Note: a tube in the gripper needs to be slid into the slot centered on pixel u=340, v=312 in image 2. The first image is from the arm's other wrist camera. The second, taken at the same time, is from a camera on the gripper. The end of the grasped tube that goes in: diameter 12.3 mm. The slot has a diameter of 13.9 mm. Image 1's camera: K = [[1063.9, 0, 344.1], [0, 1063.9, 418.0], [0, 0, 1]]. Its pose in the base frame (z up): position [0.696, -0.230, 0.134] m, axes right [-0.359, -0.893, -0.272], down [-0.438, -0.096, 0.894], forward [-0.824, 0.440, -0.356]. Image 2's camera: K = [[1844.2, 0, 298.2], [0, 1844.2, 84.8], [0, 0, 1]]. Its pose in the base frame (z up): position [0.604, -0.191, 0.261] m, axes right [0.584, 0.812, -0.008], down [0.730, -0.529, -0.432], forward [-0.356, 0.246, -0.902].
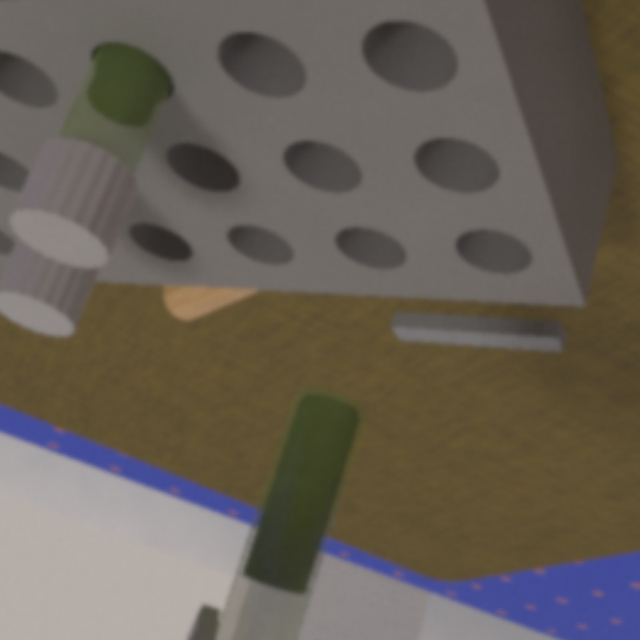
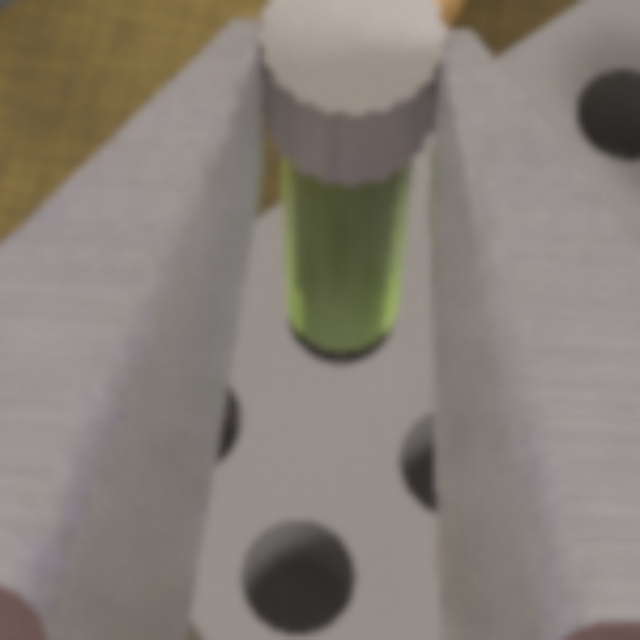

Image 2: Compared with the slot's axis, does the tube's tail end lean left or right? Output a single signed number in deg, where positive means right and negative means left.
0.0
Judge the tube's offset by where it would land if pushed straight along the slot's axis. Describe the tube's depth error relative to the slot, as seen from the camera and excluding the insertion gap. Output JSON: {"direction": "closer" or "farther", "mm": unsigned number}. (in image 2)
{"direction": "closer", "mm": 11}
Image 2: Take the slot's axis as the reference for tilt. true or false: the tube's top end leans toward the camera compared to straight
false
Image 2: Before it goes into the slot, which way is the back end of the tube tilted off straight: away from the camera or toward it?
The back end is tilted 3.7° away from the camera.
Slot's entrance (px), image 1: [370, 248]
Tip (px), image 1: [332, 401]
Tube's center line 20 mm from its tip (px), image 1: [296, 514]
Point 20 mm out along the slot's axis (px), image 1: [341, 341]
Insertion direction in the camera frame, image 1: [0.27, -0.89, 0.36]
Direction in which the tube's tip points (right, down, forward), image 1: [0.29, -0.91, 0.30]
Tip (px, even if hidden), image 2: [342, 301]
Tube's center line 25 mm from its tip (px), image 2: [345, 201]
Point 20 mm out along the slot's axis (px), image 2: [342, 259]
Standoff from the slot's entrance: 3.6 cm
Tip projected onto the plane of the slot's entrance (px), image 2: [338, 393]
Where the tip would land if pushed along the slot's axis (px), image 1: [388, 222]
